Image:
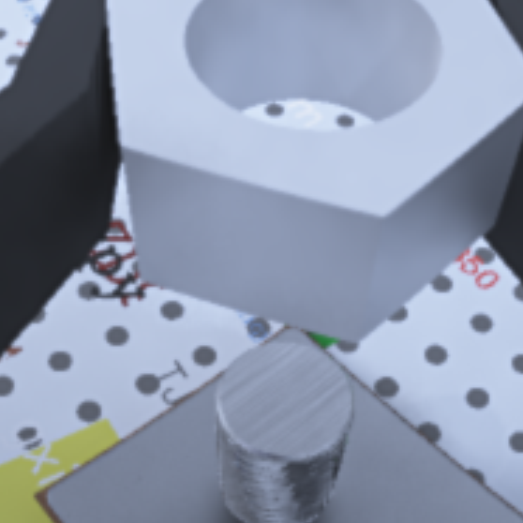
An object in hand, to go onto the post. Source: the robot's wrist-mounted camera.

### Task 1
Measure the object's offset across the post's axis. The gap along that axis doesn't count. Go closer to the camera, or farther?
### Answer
Farther.

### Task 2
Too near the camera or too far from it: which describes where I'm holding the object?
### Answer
Too near the camera.

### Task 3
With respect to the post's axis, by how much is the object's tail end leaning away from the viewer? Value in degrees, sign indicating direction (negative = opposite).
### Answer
0

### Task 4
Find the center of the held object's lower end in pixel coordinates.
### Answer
[302, 176]

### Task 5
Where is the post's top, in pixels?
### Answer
[286, 397]

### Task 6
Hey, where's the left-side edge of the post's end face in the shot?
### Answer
[220, 390]

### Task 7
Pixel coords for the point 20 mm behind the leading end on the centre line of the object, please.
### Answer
[313, 40]

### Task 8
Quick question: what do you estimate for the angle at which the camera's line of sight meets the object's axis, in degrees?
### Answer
41°

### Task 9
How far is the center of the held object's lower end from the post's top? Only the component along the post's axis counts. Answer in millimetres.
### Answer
60.9 mm

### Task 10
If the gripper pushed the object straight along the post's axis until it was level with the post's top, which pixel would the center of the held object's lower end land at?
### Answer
[279, 407]
